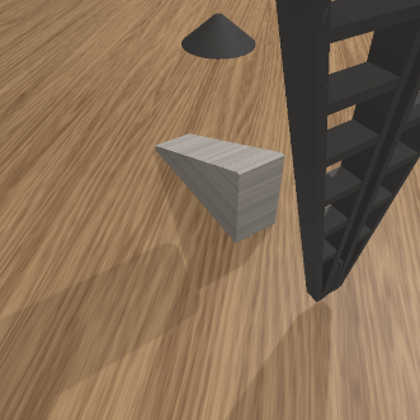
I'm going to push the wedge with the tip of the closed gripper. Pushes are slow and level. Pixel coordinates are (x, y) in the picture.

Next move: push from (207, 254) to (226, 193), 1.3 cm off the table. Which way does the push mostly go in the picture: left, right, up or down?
up

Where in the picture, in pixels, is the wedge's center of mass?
(221, 175)

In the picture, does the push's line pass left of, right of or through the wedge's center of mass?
Right of it

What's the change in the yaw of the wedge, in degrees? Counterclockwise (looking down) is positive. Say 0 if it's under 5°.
24
